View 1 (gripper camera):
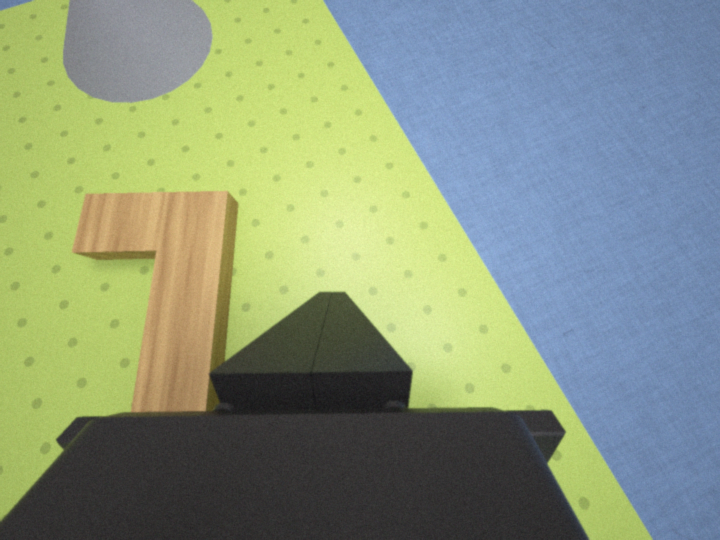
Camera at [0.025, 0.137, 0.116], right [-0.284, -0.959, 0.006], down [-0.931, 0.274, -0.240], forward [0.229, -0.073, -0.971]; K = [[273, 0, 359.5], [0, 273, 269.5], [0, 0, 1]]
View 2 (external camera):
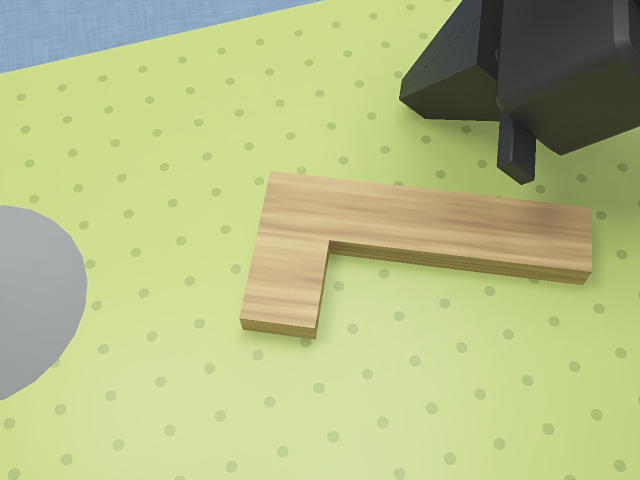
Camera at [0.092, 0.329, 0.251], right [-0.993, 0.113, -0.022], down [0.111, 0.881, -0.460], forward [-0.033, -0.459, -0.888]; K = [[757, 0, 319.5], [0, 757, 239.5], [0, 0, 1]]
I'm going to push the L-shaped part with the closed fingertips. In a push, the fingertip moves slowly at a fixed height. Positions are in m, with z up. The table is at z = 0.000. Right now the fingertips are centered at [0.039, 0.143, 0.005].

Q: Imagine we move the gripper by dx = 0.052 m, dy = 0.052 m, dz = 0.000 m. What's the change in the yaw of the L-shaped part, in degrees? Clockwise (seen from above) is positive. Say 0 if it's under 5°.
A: -16

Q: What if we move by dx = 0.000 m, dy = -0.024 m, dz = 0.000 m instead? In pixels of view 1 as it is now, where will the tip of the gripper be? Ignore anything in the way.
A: [389, 290]
